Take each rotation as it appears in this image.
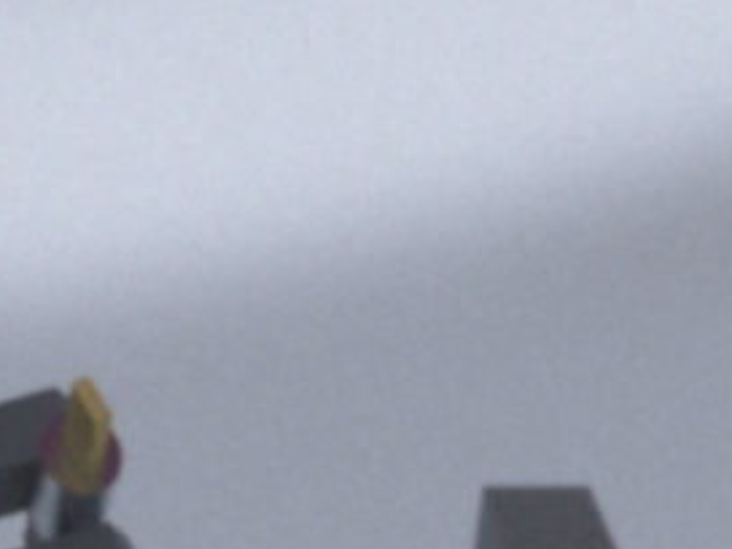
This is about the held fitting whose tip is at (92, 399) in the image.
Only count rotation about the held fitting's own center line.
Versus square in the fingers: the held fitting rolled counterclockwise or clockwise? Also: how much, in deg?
9° counterclockwise
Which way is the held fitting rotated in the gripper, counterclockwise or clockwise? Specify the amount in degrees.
9° counterclockwise
